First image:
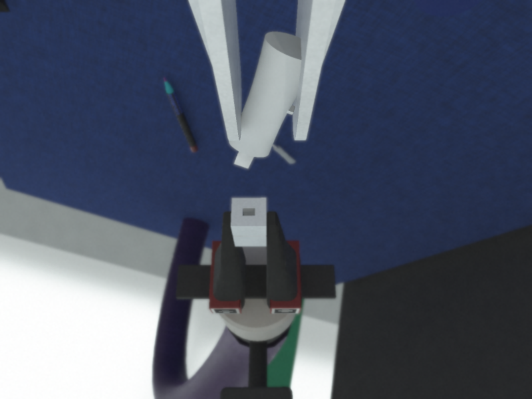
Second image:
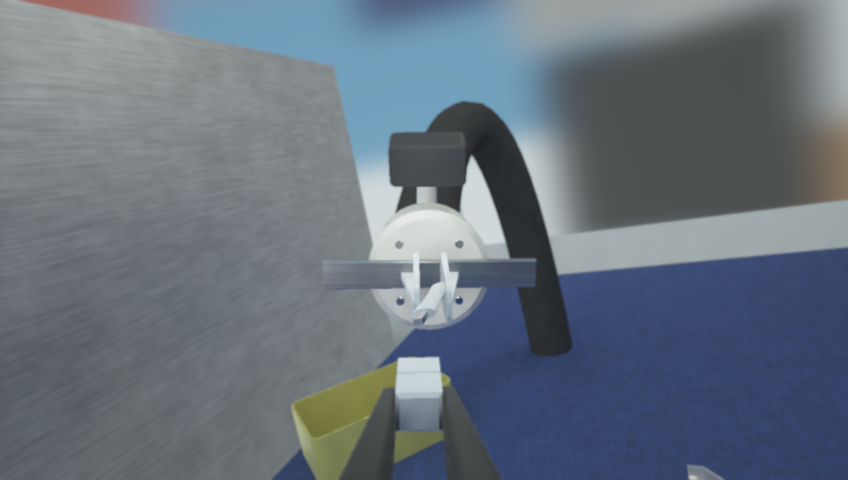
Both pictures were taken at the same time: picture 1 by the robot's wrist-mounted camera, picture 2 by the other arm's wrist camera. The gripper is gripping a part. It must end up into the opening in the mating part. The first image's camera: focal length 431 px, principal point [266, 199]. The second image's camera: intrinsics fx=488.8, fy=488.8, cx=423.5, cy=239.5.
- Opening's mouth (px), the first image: [248, 211]
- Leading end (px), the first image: [242, 162]
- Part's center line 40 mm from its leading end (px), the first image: [284, 69]
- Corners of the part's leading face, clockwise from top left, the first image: [236, 156], [250, 160], [248, 168], [233, 164]
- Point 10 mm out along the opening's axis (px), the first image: [247, 200]
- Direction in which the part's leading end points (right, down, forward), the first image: [-0.25, 0.36, 0.90]
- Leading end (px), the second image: [418, 321]
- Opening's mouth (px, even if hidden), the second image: [418, 374]
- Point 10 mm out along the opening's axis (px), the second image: [418, 361]
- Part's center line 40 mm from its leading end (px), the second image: [438, 291]
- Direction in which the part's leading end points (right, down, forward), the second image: [-0.23, 0.21, -0.95]
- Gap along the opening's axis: 41.5 mm
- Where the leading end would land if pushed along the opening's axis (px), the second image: [418, 365]
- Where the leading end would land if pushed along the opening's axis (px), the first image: [248, 219]
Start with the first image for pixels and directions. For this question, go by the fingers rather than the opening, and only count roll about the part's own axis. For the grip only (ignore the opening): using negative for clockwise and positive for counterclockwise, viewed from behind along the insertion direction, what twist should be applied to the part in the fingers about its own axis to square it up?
14°
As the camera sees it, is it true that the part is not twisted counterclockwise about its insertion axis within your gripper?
Yes
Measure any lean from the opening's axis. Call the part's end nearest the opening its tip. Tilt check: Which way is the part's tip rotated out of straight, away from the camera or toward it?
The tip is rotated 4° away from the camera.
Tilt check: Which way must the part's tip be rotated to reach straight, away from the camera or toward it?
The tip must be rotated 4° toward the camera.
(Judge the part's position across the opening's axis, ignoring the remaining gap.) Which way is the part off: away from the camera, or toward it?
toward
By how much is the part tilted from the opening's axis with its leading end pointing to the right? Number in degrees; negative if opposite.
-14
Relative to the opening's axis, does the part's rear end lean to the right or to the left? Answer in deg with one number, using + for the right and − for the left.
14
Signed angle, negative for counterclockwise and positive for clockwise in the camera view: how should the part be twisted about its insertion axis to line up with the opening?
-13°
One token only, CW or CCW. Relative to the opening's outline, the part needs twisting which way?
CCW
